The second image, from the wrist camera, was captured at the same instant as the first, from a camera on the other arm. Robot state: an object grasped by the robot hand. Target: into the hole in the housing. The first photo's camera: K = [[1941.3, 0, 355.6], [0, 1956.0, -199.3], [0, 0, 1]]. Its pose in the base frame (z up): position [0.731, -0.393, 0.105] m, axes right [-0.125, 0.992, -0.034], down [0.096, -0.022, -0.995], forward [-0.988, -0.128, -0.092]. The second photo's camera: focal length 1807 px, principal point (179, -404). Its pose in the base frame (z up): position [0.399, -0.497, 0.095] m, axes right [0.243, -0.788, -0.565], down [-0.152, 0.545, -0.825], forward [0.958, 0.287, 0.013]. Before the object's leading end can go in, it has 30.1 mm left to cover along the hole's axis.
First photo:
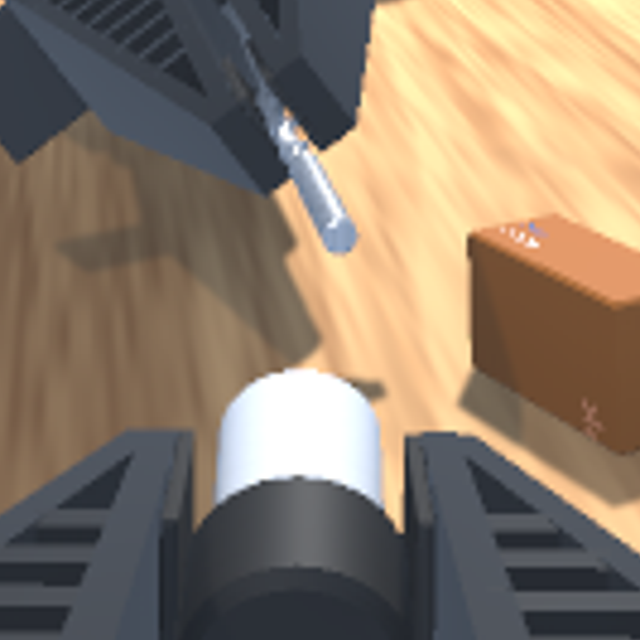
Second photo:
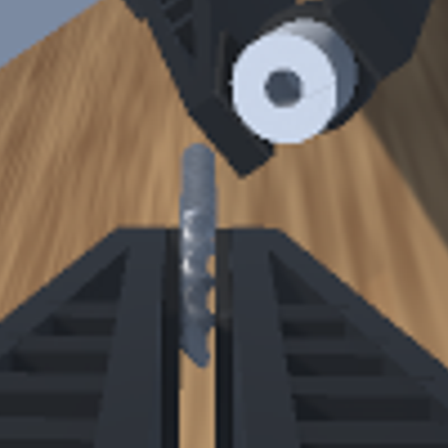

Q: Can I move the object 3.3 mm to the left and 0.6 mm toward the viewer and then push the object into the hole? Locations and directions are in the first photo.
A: Not yet. Tilt the object's back end 9.2° to the right and 11.8° toward the viewer, pivoting on its leading end. Then make that move, and push it straight in.
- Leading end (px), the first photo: (340, 238)
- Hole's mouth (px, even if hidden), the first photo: (300, 440)
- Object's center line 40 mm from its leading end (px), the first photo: (279, 118)
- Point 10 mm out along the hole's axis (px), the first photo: (301, 362)
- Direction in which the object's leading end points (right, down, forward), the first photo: [0.18, 0.11, -0.98]
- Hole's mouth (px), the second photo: (283, 88)
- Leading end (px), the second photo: (198, 159)
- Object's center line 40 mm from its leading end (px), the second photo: (197, 302)
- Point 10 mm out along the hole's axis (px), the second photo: (265, 102)
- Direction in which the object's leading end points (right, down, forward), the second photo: [0.01, 0.04, 1.00]
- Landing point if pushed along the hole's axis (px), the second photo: (264, 109)
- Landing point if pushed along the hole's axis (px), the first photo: (343, 447)
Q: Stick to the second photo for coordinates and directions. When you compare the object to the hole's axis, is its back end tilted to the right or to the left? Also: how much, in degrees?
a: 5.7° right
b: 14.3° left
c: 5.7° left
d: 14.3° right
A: d
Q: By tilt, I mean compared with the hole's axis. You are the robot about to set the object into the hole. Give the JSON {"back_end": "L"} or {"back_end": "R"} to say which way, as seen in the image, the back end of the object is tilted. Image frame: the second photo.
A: {"back_end": "R"}
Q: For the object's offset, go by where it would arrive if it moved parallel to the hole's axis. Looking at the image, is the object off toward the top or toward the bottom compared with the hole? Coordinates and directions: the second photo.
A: It's off toward the bottom of the image.
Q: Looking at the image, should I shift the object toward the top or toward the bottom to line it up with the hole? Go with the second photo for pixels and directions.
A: Shift it toward the top of the image.
